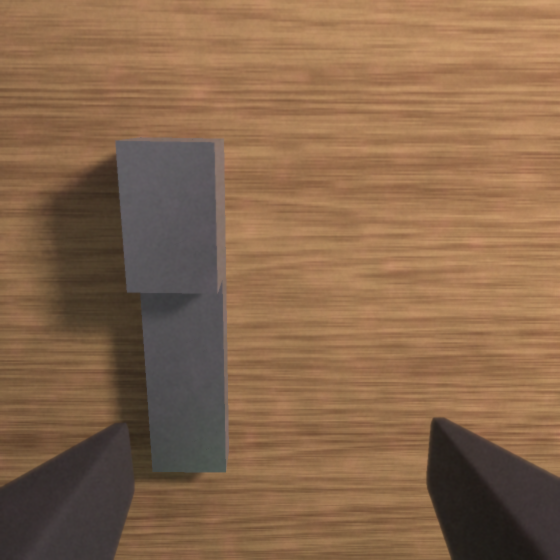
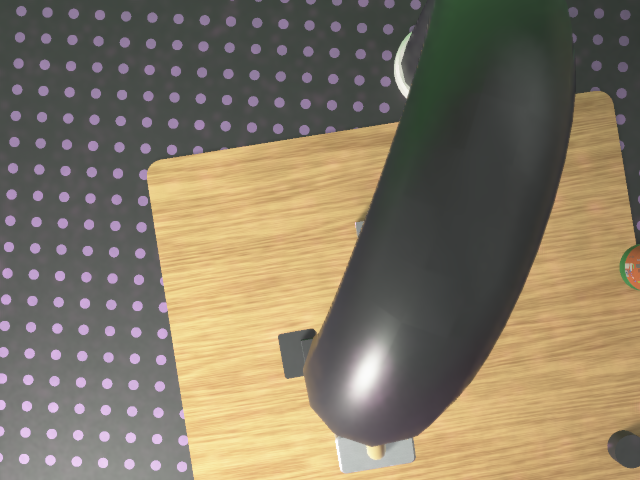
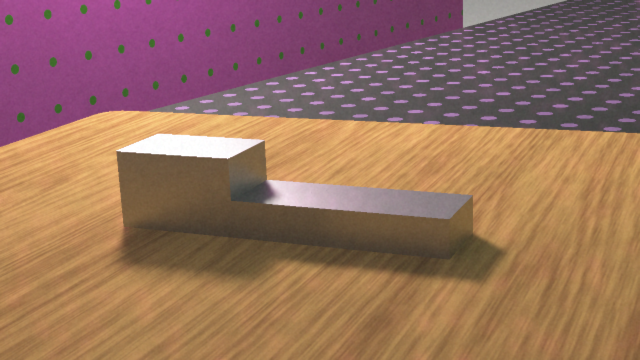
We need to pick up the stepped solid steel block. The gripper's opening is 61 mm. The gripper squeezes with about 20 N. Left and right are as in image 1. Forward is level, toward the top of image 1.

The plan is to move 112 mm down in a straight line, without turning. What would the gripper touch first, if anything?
The stepped solid steel block
